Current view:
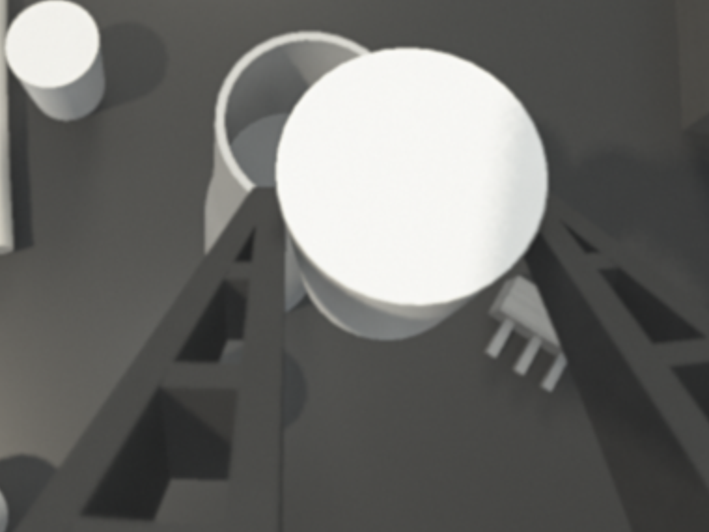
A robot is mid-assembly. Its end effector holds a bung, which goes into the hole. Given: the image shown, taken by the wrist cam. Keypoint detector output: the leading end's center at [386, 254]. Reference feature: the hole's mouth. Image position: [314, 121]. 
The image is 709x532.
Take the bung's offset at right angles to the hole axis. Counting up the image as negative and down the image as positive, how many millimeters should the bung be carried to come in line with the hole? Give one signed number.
-22.9 mm
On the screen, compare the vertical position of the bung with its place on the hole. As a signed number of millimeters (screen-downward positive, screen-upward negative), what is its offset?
+22.9 mm
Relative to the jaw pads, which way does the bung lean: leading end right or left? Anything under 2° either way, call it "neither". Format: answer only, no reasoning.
neither
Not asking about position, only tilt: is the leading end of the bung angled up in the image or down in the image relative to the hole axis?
down
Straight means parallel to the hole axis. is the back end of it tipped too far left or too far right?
left
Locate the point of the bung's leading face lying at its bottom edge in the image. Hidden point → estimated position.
[388, 339]
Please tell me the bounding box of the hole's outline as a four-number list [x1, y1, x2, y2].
[224, 39, 401, 208]
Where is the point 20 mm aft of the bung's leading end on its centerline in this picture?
[398, 216]
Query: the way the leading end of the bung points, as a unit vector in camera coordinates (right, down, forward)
[0.01, 0.46, 0.89]
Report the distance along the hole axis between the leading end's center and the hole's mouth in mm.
3.7 mm
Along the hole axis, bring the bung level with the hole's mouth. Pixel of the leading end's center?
[381, 258]
